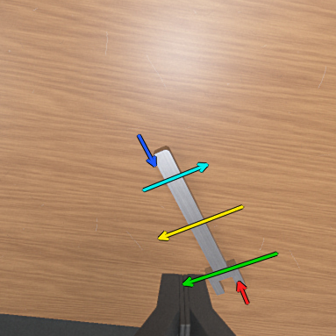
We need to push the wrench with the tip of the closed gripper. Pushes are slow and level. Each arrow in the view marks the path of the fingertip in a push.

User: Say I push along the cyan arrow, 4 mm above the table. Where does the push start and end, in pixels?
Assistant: From [144, 190] to [206, 165]

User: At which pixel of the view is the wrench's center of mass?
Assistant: [202, 233]

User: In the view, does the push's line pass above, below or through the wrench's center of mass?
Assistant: Above it

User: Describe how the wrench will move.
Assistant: It slides, and turns clockwise by about 25° (seen from above).
